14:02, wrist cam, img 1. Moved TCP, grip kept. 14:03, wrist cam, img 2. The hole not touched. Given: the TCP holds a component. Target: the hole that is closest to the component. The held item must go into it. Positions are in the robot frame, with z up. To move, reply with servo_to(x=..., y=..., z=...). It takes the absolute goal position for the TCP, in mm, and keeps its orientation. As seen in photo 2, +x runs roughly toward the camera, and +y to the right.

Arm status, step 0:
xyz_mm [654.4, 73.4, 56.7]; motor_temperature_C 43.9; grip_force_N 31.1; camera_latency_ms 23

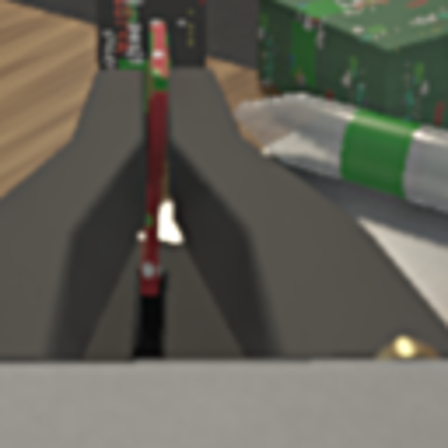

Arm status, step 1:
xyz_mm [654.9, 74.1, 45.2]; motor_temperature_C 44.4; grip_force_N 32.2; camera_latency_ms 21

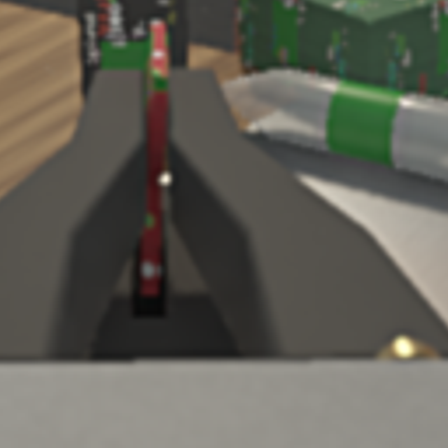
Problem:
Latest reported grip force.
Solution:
32.2 N
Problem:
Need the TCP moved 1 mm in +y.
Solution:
servo_to(x=654.9, y=75.1, z=45.2)
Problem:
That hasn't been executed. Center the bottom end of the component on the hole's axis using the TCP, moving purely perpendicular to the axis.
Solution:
servo_to(x=656.2, y=74.0, z=45.2)
